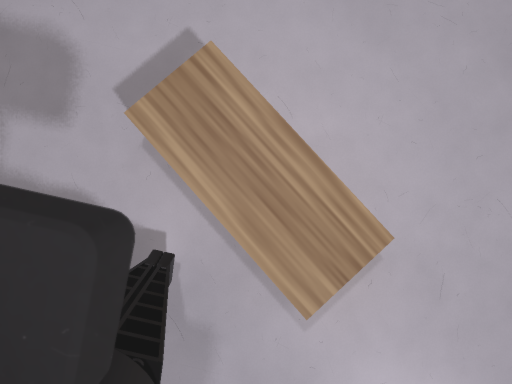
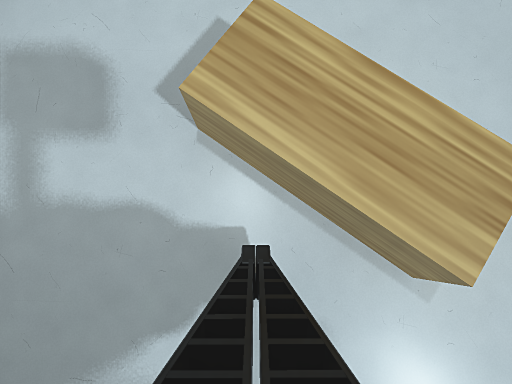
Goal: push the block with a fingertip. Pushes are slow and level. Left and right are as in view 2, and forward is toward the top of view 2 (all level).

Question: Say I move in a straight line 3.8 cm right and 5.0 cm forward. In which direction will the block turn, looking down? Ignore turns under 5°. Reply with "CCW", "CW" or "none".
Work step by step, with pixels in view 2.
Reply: The push goes from (255, 262) to (329, 162).
In view 2, it goes mostly up.
The center of mass is at (340, 142). Projected to the push's height, it's at (337, 146).
The push's line passes through the center of mass.
Pushing up, through the center of mass, slides it with almost no turn.
Answer: none
